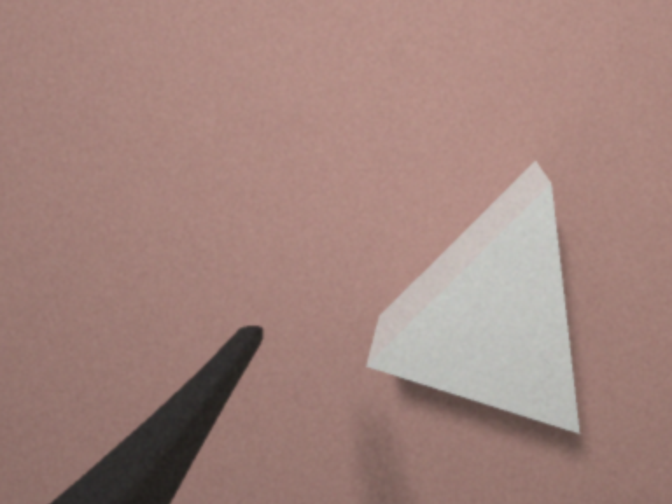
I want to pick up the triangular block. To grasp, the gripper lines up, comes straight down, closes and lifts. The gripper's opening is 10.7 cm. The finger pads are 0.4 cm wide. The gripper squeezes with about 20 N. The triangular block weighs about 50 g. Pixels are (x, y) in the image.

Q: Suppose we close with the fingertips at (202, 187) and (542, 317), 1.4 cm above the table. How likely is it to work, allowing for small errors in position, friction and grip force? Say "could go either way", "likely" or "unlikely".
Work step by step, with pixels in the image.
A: Way in: a finger hits the triangular block at (553, 337).
Answer: unlikely
